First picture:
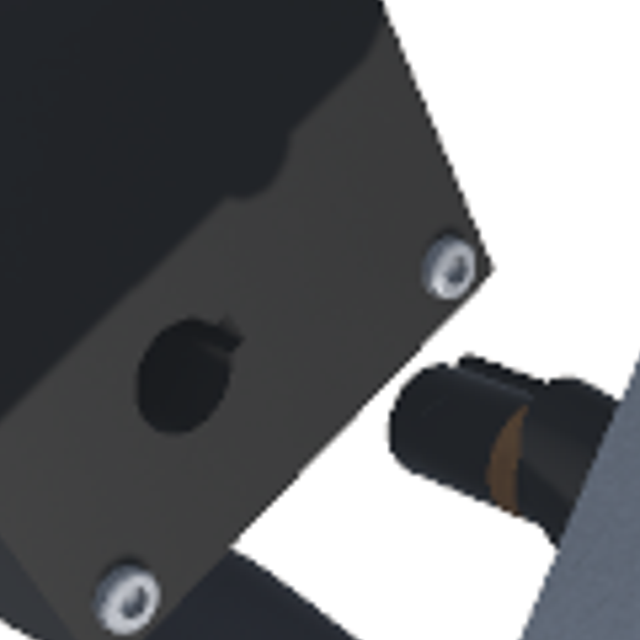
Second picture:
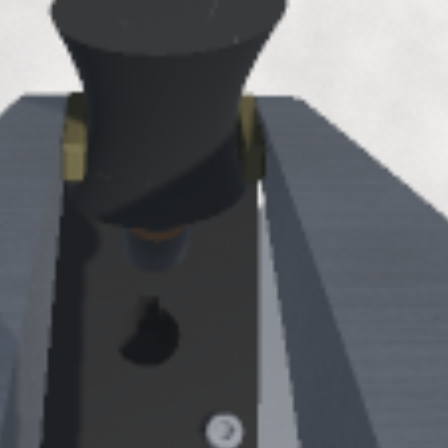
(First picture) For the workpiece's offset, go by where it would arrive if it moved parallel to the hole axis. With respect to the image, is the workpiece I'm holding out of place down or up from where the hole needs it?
up
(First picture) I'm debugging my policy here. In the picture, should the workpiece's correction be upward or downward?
Downward
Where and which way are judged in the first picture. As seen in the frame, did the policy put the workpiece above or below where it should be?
Above
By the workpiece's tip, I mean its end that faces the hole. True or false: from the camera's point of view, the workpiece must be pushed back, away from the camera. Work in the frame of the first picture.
False
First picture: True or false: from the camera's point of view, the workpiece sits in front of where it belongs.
False
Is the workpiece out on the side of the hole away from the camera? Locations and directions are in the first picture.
Yes
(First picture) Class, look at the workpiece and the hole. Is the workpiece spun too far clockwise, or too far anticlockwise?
anticlockwise
